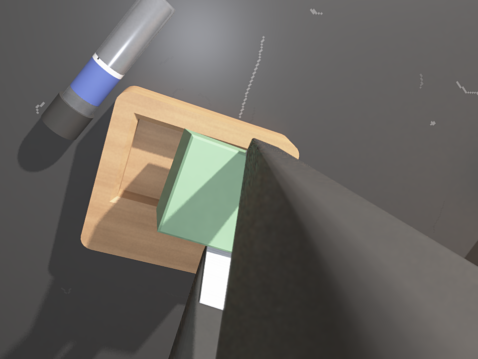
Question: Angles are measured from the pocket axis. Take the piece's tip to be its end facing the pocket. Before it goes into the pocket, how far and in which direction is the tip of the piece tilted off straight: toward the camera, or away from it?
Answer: 9° away from the camera

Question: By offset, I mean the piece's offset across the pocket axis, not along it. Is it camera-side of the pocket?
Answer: No.

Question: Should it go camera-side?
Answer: Yes.

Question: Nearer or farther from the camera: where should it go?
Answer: nearer

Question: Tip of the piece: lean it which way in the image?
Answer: Right

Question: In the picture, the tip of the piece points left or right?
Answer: left

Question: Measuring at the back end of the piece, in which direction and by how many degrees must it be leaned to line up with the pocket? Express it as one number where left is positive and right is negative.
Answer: +6°

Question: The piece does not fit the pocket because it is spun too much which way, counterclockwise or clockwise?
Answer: clockwise

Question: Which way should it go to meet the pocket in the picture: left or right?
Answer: Left
